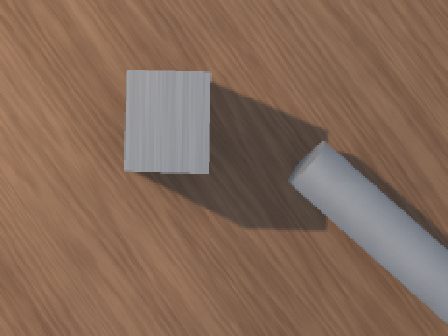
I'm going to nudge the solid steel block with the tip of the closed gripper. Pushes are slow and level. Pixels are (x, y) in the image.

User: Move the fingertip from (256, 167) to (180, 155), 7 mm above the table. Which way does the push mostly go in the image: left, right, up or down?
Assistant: left

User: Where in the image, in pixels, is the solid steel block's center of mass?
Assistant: (165, 121)

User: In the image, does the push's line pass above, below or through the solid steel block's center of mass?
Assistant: Below it

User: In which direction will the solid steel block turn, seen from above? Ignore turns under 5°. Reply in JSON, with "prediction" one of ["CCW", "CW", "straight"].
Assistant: {"prediction": "CW"}
